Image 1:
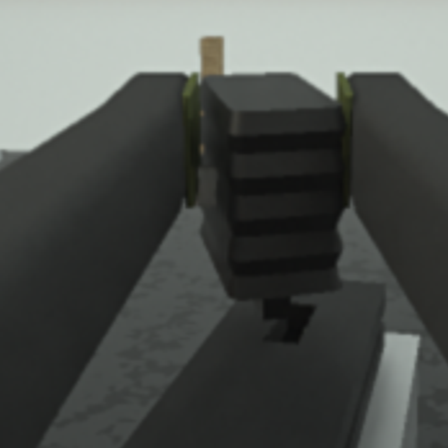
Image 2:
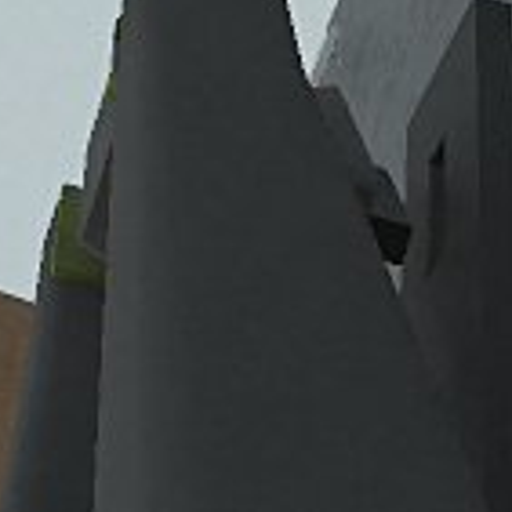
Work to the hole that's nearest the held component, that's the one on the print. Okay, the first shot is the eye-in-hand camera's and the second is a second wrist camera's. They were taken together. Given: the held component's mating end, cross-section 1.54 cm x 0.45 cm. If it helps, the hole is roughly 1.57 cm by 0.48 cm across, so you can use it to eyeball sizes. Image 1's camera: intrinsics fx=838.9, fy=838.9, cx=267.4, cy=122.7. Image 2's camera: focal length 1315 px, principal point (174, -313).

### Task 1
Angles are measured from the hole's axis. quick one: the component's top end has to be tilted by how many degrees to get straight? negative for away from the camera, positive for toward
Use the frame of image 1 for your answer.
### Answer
-5°

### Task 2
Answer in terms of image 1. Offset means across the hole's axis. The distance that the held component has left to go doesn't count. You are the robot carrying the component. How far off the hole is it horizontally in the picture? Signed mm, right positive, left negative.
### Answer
-4 mm

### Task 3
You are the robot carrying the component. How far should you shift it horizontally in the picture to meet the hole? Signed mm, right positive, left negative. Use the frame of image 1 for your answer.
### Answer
+4 mm

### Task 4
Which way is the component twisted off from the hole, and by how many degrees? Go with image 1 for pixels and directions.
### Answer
Counterclockwise, 28°

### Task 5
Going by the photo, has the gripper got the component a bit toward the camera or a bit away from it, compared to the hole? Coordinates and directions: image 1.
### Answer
A bit away from the camera, 2 mm.

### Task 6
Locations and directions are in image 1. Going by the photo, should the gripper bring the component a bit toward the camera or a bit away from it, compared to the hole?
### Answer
A bit toward the camera, 2 mm.

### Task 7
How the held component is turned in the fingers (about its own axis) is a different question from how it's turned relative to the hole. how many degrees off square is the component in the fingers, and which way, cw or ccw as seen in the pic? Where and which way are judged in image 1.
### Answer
14° ccw

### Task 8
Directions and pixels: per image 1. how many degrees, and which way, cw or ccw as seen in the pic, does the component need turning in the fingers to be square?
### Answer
14° cw
